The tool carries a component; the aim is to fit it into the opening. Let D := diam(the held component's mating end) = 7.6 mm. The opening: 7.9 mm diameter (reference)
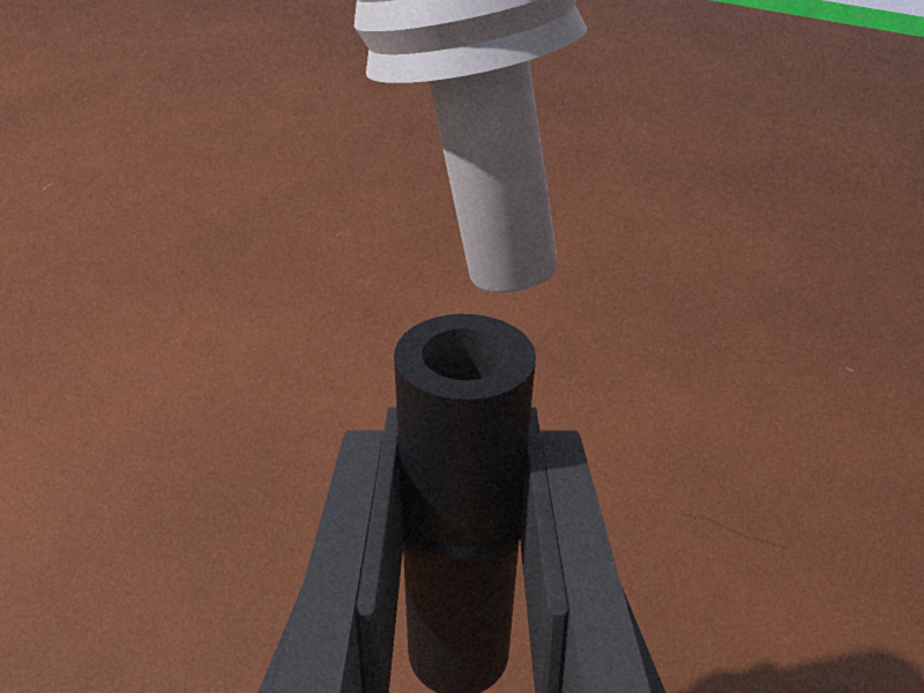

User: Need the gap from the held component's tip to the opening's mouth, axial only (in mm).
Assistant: 8.6 mm
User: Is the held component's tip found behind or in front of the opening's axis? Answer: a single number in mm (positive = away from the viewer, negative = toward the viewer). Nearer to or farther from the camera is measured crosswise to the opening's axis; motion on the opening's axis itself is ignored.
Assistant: 0.3
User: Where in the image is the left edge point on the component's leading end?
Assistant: (470, 278)
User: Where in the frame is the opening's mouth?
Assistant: (465, 353)
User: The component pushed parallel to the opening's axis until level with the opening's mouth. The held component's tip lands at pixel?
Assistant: (509, 353)
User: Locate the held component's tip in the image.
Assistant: (514, 272)
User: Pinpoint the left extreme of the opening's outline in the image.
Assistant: (422, 351)
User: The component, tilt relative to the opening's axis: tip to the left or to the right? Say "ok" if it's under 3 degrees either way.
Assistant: Right
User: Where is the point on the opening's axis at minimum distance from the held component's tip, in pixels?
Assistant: (466, 272)
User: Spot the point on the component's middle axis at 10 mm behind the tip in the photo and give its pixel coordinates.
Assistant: (494, 159)
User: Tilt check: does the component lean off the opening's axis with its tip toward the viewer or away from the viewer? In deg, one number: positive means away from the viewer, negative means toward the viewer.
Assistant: -4
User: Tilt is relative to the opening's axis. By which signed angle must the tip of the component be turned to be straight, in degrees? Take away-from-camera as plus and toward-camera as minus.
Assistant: +4°
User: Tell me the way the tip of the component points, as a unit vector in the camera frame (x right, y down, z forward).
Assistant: [0.19, 0.84, 0.51]
